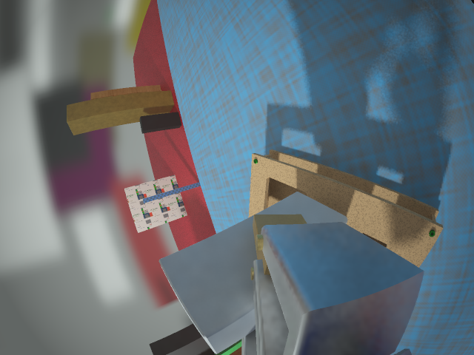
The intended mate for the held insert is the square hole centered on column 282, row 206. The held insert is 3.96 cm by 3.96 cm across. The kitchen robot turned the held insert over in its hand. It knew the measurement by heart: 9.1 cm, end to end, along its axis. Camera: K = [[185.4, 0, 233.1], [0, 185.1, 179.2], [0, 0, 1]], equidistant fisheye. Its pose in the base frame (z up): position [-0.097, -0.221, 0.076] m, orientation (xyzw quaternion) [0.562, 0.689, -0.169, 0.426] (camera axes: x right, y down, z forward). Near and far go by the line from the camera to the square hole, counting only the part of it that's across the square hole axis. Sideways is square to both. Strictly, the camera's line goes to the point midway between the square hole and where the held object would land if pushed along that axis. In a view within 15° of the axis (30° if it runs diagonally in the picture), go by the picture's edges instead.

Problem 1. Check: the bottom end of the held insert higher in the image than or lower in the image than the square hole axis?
lower

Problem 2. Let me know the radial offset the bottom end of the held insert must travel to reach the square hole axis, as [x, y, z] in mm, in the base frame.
[5.3, -36.7, 0.0]

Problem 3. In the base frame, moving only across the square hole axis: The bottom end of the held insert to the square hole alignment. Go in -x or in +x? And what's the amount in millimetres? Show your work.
Move down in the image ≈ -26.7 mm, along [0.58, 0.81, 0.00]
Move away from the camera ≈ 25.7 mm, along [0.81, -0.58, 0.00]
x: -26.7 × 0.58 + 25.7 × 0.81 = 5.3 mm
Final answer: 5.3 mm +x

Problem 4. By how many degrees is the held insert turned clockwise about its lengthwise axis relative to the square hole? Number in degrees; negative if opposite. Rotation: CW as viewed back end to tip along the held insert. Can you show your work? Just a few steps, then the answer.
Across its tip, its midline runs from [292, 214] to [337, 241]
Matched to the square hole, that would run from [292, 215] to [338, 240]
So it's rolled about 2° clockwise
Final answer: 2

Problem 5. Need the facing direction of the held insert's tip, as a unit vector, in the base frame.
[-0.06, 0.05, -1.00]

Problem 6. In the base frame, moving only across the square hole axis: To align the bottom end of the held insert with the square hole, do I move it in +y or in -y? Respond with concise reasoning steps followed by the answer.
Move down in the image ≈ -26.7 mm, along [0.58, 0.81, 0.00]
Move away from the camera ≈ 25.7 mm, along [0.81, -0.58, 0.00]
y: -26.7 × 0.81 + 25.7 × -0.58 = -36.5 mm
Final answer: -y

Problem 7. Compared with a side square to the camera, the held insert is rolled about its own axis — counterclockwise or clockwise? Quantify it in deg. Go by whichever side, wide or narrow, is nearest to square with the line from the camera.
25° counterclockwise

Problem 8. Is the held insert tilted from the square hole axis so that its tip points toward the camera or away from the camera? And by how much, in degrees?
4° toward

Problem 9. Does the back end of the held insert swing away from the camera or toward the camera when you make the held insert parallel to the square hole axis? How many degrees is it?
4° toward

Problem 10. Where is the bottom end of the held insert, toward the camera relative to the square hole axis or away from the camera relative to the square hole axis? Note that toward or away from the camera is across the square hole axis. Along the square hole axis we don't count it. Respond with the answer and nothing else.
toward

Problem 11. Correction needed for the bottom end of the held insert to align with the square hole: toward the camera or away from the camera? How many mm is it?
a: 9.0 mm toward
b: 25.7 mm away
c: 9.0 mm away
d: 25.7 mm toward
b
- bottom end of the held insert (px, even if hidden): [314, 227]
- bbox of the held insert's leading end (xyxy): [288, 191, 347, 260]
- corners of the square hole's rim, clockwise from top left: [266, 176], [307, 193], [297, 236], [262, 215]
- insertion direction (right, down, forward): [0.78, -0.25, 0.58]
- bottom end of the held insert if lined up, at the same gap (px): [272, 211]
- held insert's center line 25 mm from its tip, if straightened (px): [293, 245]
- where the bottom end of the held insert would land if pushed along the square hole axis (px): [322, 219]
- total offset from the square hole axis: 37.0 mm
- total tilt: 4°
